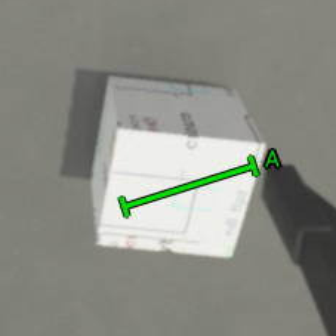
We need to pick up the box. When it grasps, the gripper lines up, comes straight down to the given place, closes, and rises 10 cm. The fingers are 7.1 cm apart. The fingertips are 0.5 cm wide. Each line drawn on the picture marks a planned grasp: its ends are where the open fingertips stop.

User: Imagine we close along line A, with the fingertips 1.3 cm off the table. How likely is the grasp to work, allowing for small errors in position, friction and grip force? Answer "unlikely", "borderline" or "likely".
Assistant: unlikely
